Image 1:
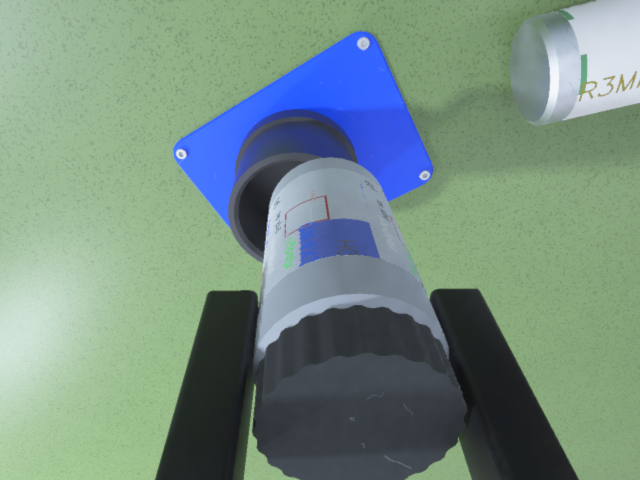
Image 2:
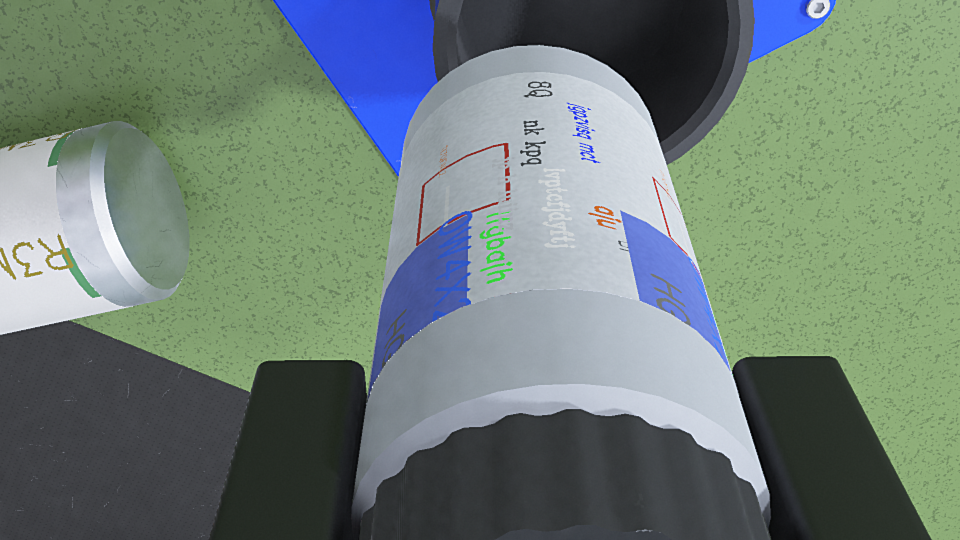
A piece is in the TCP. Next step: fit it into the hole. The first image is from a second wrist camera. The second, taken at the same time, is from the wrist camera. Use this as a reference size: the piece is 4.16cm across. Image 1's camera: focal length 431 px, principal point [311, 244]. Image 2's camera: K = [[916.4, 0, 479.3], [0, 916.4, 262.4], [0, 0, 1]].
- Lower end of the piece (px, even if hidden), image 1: [327, 210]
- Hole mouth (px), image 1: [296, 217]
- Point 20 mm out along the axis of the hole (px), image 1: [295, 244]
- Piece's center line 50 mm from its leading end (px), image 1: [340, 298]
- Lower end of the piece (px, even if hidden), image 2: [529, 159]
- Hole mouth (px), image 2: [592, 48]
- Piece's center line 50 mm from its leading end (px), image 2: [545, 366]
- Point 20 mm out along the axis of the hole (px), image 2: [608, 95]
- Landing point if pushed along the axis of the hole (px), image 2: [523, 114]
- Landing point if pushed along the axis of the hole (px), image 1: [325, 189]
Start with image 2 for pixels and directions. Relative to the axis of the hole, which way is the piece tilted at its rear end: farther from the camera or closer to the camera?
Farther
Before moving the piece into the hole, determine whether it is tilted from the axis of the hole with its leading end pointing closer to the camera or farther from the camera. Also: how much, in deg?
Closer, 2°
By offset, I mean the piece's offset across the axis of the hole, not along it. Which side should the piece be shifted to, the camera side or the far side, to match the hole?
The camera side, 9.3 mm.
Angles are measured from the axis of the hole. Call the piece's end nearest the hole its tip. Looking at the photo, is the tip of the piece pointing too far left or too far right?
It's pointing too far right.
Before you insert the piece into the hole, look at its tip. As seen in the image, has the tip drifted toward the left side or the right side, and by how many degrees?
The right side, 2 degrees
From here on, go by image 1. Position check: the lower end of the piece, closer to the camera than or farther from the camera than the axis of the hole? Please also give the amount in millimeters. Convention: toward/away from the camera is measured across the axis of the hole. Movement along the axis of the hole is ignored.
Closer, 12.2 mm
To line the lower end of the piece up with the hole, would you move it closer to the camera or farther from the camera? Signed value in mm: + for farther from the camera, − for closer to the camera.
12.2
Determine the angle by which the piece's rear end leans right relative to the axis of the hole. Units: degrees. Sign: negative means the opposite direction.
1
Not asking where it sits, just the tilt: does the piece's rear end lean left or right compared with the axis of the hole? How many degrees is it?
Right, 1°
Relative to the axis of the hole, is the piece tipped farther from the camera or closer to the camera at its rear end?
Closer
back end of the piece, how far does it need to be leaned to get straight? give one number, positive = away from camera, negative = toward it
+2°
